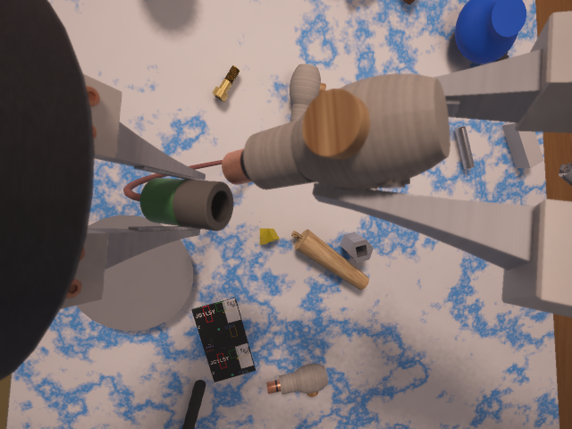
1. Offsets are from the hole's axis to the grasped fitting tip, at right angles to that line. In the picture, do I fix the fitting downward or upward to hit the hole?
Fix it downward in the picture.
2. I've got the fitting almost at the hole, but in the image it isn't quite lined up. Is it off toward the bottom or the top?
top
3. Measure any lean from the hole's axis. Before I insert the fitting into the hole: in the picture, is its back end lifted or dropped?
Lifted
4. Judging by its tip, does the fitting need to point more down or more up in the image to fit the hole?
up
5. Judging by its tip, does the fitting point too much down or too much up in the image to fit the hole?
down
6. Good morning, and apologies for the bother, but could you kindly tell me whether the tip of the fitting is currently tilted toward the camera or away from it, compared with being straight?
Away
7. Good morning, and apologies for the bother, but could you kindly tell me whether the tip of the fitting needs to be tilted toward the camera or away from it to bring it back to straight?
Toward
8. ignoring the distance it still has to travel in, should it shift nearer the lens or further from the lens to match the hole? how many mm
further from the lens, 8.8 mm
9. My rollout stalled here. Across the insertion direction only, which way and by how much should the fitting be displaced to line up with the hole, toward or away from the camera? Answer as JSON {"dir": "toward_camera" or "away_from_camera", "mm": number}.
{"dir": "away_from_camera", "mm": 8.8}
